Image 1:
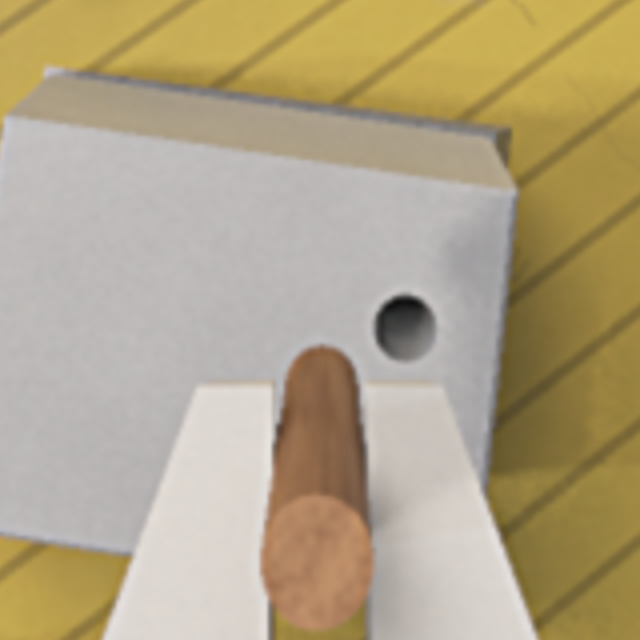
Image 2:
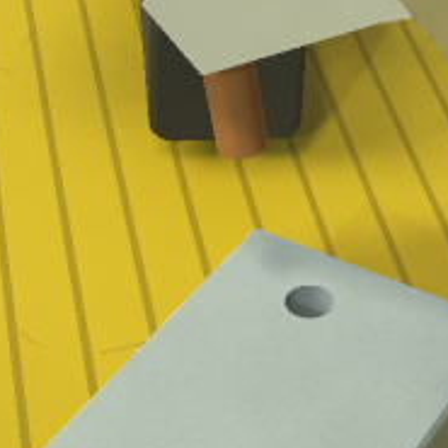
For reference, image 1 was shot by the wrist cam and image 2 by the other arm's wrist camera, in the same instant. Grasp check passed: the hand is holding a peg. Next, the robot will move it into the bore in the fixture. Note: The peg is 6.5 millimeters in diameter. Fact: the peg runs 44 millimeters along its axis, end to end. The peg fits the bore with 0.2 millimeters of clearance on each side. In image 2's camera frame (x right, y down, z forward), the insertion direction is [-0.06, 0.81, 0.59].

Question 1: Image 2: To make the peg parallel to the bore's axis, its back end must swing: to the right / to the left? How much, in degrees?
right, 9 deg
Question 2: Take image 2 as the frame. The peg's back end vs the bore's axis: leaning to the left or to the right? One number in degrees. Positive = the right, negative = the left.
-9
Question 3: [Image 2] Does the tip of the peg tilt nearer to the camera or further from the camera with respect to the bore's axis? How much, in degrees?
nearer, 3 deg
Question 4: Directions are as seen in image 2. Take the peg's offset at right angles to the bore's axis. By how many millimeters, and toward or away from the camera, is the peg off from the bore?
6 mm toward the camera.
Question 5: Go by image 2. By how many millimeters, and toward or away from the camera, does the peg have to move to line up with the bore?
6 mm away from the camera.
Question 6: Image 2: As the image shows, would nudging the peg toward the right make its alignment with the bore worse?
No
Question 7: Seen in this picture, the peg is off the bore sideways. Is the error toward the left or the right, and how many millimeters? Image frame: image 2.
Toward the left, 9 mm
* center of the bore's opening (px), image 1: (405, 328)
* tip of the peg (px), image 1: (321, 387)
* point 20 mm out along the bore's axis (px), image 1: (418, 404)
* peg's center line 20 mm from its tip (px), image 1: (320, 448)
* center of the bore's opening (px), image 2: (309, 301)
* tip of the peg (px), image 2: (243, 144)
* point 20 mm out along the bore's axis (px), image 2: (311, 188)
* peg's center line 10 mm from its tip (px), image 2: (230, 77)
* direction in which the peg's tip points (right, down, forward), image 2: [0.10, 0.83, 0.55]
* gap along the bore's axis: 0.032 m
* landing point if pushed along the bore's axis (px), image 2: (244, 331)
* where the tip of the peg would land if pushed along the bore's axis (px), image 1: (321, 270)
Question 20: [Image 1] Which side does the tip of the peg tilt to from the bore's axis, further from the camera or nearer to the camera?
further
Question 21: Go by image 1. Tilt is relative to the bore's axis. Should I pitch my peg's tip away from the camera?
No.
